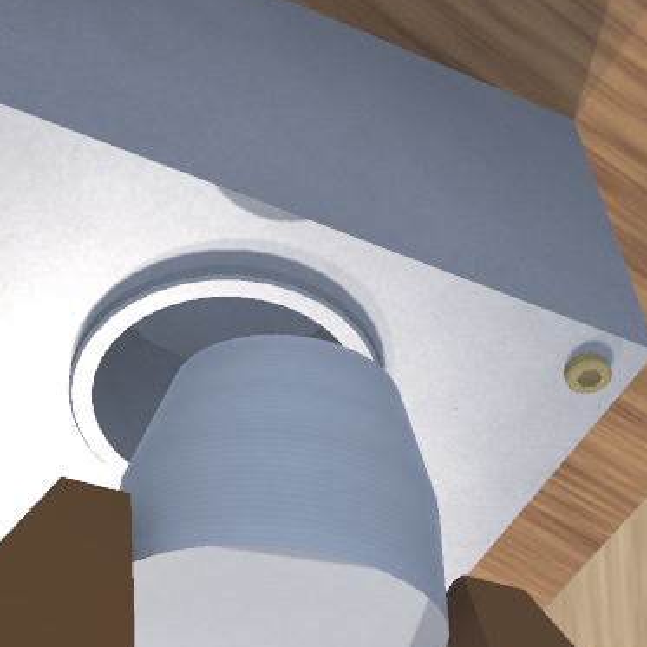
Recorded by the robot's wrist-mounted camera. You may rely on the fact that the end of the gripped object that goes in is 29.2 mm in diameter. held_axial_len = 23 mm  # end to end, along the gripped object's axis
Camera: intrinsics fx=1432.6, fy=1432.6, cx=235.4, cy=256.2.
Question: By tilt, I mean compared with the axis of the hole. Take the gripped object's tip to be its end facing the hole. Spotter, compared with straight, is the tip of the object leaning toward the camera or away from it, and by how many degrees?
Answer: Toward the camera, 14.8°
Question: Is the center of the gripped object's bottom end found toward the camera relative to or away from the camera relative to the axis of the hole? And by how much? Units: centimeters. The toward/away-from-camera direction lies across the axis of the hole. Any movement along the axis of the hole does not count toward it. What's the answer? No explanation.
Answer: toward, 1.44 cm
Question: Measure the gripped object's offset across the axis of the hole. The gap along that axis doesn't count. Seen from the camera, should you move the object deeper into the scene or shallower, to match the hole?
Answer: Deeper
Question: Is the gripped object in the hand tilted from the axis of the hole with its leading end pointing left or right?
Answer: right
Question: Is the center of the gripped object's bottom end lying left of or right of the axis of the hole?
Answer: right
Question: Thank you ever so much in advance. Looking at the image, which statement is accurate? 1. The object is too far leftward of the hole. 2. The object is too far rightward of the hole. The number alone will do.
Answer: 2
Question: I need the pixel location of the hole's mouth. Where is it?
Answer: (226, 400)
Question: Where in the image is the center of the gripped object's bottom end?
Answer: (286, 399)
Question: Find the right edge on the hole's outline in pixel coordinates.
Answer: (360, 398)
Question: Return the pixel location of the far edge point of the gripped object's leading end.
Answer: (288, 456)
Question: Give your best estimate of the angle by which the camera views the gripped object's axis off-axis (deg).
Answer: 58.0°
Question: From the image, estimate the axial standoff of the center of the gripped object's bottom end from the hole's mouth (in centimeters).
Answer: 1.54 cm
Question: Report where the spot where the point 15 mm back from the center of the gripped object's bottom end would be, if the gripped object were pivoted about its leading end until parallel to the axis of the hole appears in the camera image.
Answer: (291, 516)
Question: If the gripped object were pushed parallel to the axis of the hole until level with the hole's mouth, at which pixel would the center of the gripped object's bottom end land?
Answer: (281, 299)
